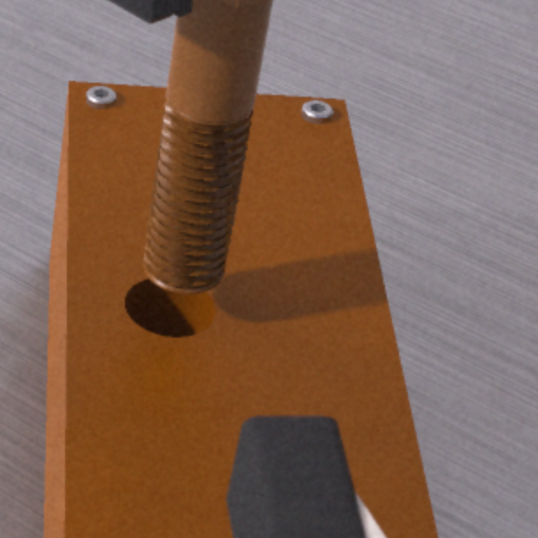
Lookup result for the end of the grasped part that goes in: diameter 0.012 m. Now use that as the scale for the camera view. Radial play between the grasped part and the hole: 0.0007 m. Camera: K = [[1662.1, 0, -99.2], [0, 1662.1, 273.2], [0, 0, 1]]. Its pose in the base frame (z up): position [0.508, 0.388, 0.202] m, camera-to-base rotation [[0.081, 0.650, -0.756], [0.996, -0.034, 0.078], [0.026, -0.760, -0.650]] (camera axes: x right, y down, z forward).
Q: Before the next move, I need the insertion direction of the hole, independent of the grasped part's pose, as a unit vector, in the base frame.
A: [0.00, 0.00, -1.00]
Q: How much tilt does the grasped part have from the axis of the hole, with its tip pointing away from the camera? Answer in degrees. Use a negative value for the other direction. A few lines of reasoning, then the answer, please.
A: If it were straight, the grasped part would be seen about 51° from end-on
It's seen about 50° from end-on
Its rear end leans 51 - 50 = 1° nearer to the camera, so its tip points further from the camera
Final answer: 1
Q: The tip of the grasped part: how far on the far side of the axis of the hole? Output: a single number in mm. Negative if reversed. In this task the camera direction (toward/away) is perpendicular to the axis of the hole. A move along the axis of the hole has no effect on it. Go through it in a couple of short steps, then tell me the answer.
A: Tip at [183, 269], hole at [170, 306]
Gap along the axis ≈ 7.9 mm
Pushed straight in, it lands at [176, 310]
Its miss has a component of 2.5 px nearer to the camera
Scale that way ≈ 4.42 px/mm
Offset = 2.5 / 4.42 = 0.6 mm
Final answer: -0.6
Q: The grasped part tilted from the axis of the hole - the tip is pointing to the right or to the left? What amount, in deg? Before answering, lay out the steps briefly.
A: Tip at [183, 269]
30 mm back along its center line: [210, 98]
If it were straight, that would be at [214, 96]
The difference has a component of 3.6 px to the left
At about 7.66 px/mm, that's 3.6 / 7.66 = 0.5 mm
Its rear end leans asin(0.5 / 30) = 1° that way, so its tip points to the right
Final answer: 1° right
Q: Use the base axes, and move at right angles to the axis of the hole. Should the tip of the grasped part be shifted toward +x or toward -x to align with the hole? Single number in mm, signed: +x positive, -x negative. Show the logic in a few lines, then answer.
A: Move to the right ≈ -1.0 mm, along [0.31, 0.95, 0.00]
Move further from the camera ≈ 0.6 mm, along [-0.95, 0.31, 0.00]
x: -1.0 × 0.31 + 0.6 × -0.95 = -0.9 mm
Final answer: -0.9
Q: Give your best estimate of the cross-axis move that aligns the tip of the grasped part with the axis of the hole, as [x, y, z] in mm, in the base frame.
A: [-0.8, -0.7, 0.0]
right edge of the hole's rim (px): [215, 314]
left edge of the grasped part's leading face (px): [143, 262]
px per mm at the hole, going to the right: 6.9
